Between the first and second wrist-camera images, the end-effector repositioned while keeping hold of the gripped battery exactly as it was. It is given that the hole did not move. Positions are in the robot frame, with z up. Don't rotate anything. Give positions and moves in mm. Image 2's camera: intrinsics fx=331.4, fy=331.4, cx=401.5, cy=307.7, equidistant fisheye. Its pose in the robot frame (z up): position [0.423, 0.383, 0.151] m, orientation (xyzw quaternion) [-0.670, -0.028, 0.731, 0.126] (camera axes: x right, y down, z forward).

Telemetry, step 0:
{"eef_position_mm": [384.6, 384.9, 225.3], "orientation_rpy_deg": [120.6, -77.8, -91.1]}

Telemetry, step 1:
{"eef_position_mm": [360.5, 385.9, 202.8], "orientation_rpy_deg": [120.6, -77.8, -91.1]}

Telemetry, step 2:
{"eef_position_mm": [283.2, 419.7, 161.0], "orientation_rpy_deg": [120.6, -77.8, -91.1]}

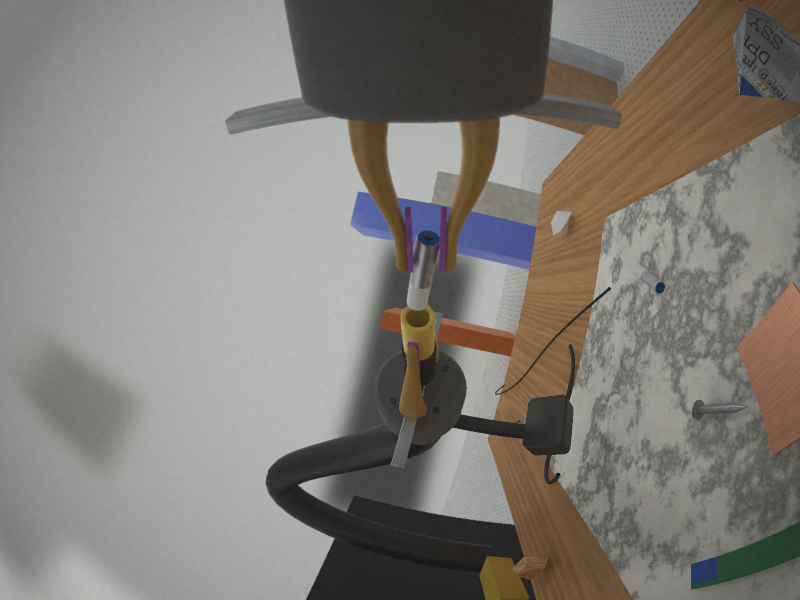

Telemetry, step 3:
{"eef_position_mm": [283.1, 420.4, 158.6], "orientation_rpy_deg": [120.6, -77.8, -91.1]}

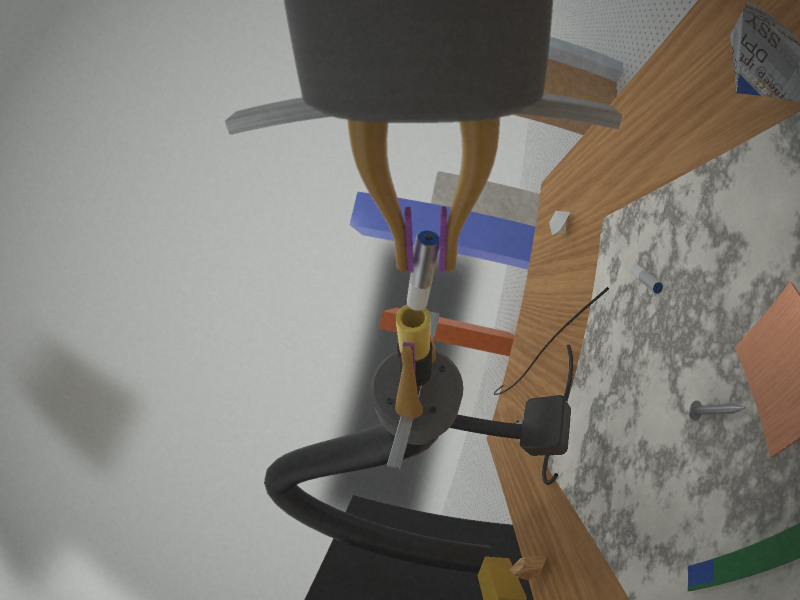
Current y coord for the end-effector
420.4 mm

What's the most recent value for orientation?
[120.6, -77.8, -91.1]
